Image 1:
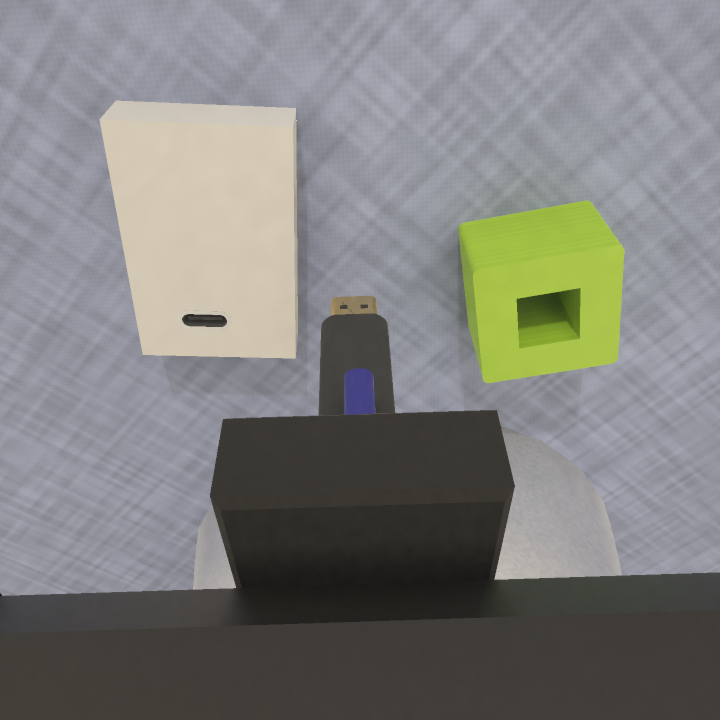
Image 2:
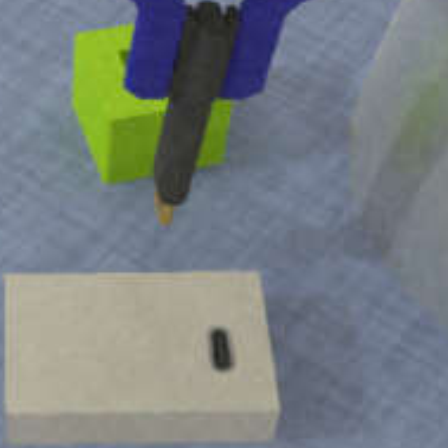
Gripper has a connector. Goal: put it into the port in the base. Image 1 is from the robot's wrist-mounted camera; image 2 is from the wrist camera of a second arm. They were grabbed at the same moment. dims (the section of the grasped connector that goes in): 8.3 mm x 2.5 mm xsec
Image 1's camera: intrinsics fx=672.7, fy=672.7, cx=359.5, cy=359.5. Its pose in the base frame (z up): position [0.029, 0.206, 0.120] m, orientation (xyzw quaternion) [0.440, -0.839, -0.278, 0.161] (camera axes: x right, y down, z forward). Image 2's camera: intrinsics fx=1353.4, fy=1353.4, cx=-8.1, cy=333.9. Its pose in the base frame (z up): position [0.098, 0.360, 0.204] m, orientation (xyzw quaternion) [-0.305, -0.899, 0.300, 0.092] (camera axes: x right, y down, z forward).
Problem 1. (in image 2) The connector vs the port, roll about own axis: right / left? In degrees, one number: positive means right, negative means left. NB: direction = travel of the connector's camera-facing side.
4
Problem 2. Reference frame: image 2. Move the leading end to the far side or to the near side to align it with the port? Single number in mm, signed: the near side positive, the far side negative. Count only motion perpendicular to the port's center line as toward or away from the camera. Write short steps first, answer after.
Image 2: leading end at (162, 209), port at (220, 348)
Image 1: leading end at (353, 300), port at (204, 320)
Let g be the gap along the axis, d the offset away from image 2's camera, and s the offset to the right in image 2
s ≈ -14.3 mm
In image 2 it looks 23.3 mm out along the axis: 0.6 g + 0.8 d + 0.04 s = 23.3
In image 1 it looks 24.7 mm across the axis (right is positive): 1.0 d + 0.1 s = 24.7
Solving: g = 4.9 mm, d = 26.1 mm
Answer: 26.1
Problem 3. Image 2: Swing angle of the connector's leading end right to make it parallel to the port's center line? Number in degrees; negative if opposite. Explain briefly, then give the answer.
Leading end at (162, 209)
30 mm back along its center line: (192, 90)
If it were straight, that would be at (177, 90)
The difference has a component of 15.5 px right
At about 5.96 px/mm, that's 15.5 / 5.96 = 2.6 mm
Its rear end leans asin(2.6 / 30) = 5° that way, so its leading end points left
Answer: 5
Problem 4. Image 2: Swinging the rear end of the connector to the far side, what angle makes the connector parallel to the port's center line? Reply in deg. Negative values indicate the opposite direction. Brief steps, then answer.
If it were straight, the connector would be seen about 42° from end-on
It's seen about 43° from end-on
Its rear end leans 43 - 42 = 1° to the far side, so its leading end points to the near side
Answer: -1
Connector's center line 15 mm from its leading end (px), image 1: (355, 355)
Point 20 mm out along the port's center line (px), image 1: (186, 386)
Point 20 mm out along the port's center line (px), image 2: (235, 277)
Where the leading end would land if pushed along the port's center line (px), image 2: (160, 227)
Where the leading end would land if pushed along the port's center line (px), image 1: (353, 287)
